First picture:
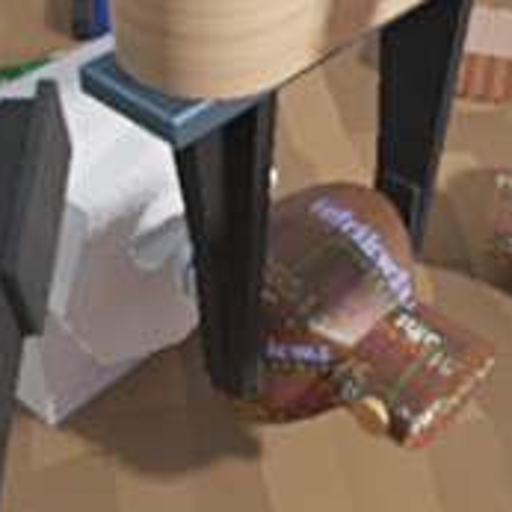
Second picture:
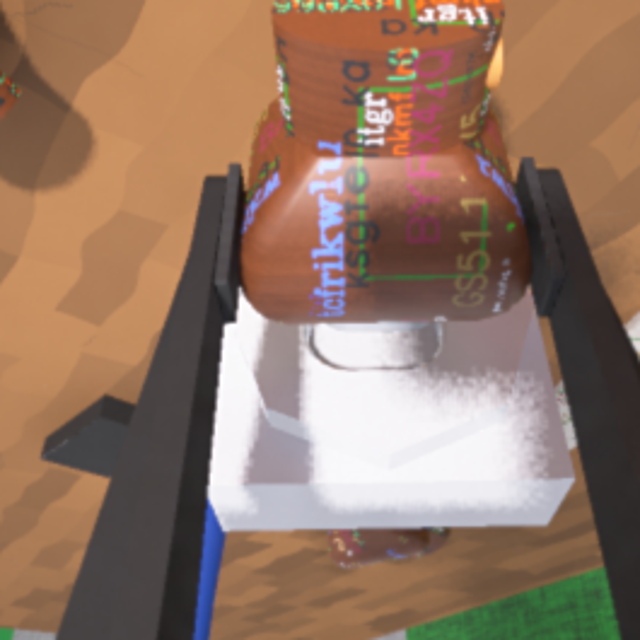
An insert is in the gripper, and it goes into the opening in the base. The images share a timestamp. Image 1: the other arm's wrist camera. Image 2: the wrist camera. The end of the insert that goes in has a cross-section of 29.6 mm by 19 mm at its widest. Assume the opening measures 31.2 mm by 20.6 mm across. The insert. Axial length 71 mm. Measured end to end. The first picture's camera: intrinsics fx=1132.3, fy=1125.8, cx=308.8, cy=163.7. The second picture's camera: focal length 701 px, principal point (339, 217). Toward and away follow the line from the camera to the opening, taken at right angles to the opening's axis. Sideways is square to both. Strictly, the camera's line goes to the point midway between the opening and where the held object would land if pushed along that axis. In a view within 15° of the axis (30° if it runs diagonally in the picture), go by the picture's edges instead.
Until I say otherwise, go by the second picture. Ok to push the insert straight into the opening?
Yes. It's lined up and straight, so guide it straight in.
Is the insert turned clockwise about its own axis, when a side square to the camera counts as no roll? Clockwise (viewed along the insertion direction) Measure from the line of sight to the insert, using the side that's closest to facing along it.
No
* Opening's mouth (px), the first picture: (181, 218)
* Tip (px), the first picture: (215, 242)
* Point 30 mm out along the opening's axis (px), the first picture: (269, 276)
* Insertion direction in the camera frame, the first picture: [-0.75, -0.43, 0.50]
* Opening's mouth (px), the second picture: (374, 327)
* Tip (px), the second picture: (376, 296)
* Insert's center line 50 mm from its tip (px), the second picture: (383, 121)
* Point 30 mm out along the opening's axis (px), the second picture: (377, 245)
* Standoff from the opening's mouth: 12 mm
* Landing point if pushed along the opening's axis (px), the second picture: (375, 326)
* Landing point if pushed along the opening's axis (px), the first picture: (181, 219)
